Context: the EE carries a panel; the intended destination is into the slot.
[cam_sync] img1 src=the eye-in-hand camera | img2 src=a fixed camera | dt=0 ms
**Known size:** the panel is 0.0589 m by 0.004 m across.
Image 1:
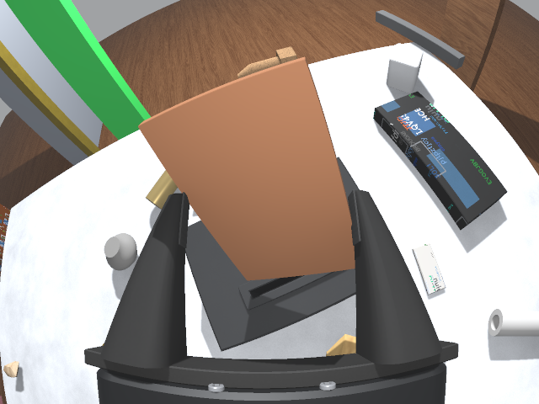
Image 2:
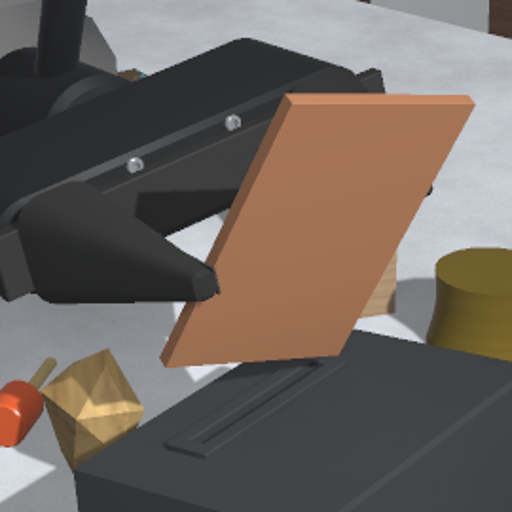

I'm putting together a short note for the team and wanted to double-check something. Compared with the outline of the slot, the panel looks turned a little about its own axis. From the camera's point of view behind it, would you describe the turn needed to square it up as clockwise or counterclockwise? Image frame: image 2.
Counterclockwise

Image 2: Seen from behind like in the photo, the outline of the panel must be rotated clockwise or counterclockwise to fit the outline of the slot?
counterclockwise

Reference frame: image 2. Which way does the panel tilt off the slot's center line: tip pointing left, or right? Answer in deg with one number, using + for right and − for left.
-25

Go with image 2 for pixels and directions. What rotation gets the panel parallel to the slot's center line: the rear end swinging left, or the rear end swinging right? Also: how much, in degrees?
Left, 25°

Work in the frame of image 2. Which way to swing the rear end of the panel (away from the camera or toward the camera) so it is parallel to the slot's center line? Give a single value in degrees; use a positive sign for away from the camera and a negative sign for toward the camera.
19
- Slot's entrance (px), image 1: (300, 273)
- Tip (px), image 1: (301, 272)
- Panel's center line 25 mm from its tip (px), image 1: (285, 241)
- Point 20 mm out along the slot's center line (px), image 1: (298, 268)
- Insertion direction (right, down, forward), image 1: [0.15, 0.36, 0.92]
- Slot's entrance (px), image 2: (260, 399)
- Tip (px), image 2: (250, 357)
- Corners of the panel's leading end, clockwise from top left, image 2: (159, 358), (331, 345), (338, 355), (165, 368)
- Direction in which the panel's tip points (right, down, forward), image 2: [-0.33, 0.73, 0.59]
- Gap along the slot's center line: 13.2 mm
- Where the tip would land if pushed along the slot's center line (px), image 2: (254, 399)
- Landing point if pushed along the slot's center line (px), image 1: (302, 275)
